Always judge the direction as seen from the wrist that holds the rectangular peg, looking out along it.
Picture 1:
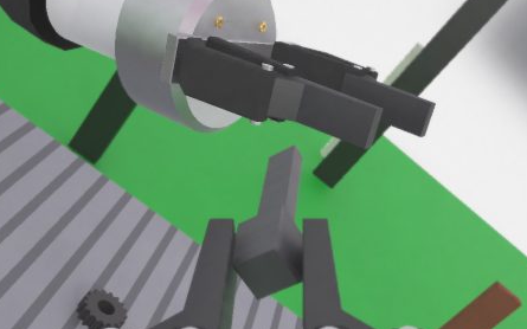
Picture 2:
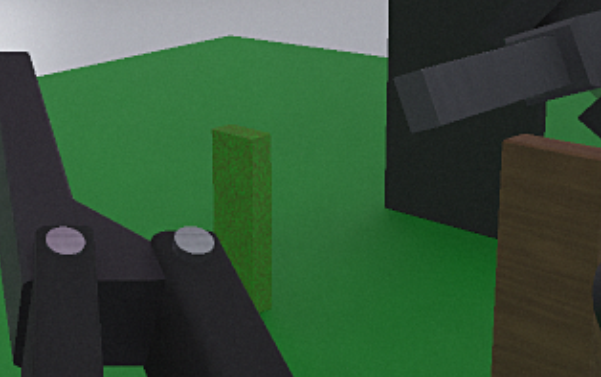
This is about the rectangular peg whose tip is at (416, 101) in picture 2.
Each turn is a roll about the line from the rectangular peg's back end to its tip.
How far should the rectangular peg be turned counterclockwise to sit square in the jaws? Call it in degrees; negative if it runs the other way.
-29
